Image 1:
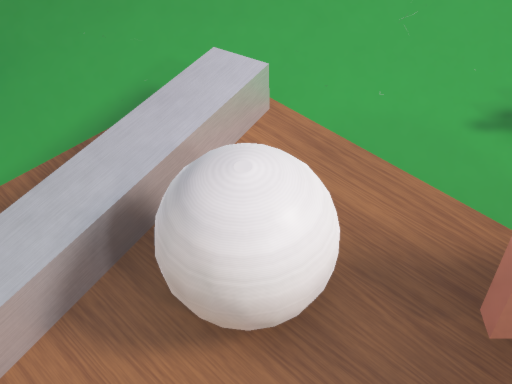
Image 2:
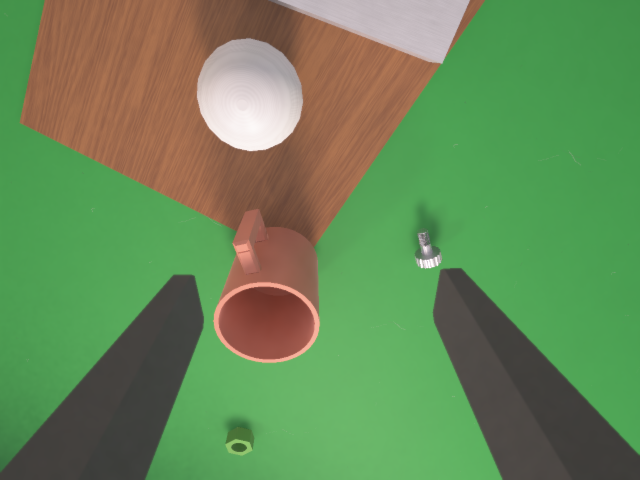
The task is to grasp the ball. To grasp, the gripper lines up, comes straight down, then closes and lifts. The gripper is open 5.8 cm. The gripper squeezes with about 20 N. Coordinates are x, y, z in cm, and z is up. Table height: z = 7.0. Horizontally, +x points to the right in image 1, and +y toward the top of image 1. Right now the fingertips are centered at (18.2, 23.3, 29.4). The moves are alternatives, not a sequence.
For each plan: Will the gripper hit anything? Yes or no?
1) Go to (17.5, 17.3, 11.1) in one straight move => Yes
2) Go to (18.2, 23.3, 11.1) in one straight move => Yes
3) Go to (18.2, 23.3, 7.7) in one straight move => Yes
